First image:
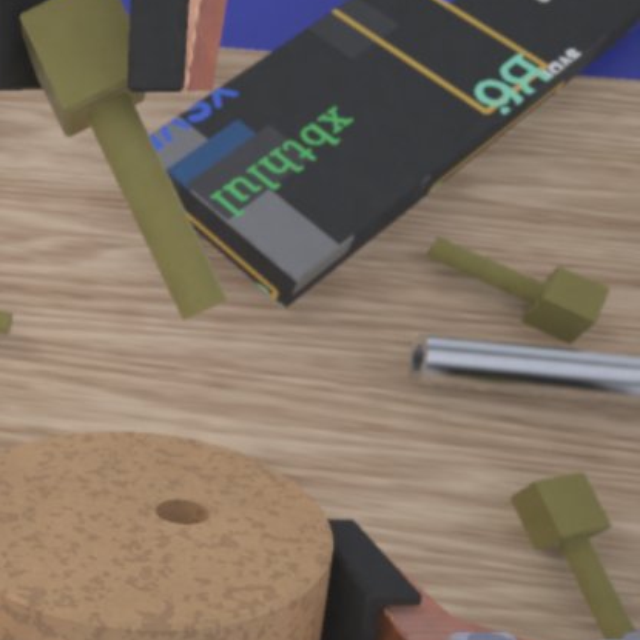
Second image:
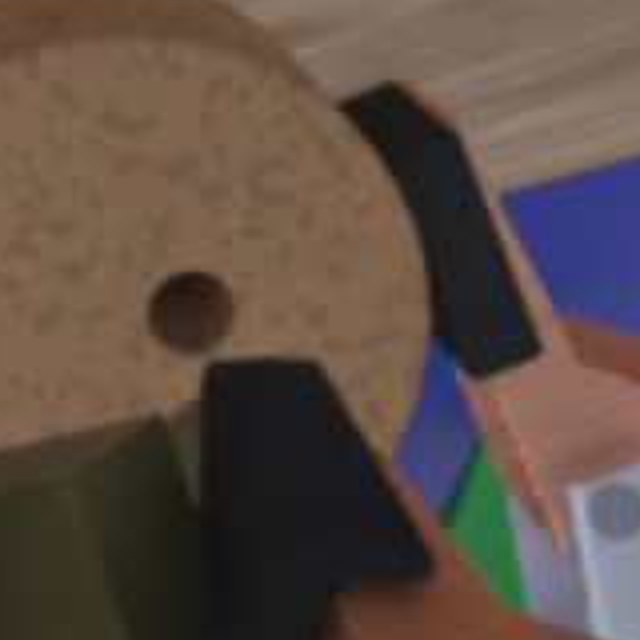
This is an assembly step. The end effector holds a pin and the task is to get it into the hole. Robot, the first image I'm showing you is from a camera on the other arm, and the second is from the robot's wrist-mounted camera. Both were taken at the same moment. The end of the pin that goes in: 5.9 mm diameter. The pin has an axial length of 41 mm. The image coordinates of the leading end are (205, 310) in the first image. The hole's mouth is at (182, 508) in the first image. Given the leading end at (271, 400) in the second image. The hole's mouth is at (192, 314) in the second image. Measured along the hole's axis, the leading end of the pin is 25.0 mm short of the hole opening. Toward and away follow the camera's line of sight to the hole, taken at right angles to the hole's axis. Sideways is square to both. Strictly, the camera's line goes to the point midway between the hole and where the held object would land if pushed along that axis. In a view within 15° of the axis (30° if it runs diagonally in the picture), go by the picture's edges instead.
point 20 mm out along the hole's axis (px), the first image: (192, 360)
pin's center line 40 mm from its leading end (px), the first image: (65, 17)
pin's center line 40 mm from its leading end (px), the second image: (9, 610)
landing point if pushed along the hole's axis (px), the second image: (196, 255)
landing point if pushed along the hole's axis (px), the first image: (191, 492)
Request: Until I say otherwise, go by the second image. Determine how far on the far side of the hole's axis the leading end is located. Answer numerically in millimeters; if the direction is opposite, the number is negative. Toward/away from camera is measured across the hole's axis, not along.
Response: -4
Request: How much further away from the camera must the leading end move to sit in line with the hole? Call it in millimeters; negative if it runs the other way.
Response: 4
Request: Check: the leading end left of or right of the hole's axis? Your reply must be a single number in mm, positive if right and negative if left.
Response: 2
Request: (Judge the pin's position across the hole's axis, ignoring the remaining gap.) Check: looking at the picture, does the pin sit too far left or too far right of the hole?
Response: Too far right
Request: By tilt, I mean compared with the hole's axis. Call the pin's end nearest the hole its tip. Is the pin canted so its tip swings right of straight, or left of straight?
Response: Right
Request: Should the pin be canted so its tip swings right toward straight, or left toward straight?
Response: Left
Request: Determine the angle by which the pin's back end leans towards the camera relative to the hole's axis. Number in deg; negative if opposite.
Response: 22
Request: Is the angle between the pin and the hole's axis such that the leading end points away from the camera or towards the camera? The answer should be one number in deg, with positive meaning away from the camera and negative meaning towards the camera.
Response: 22
